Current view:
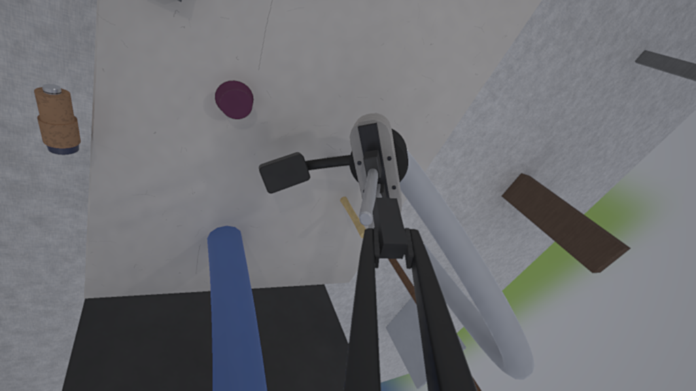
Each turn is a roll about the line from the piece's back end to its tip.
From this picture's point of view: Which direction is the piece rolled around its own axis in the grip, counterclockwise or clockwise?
Clockwise

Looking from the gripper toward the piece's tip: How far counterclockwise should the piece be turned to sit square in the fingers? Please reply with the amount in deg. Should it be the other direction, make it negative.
7
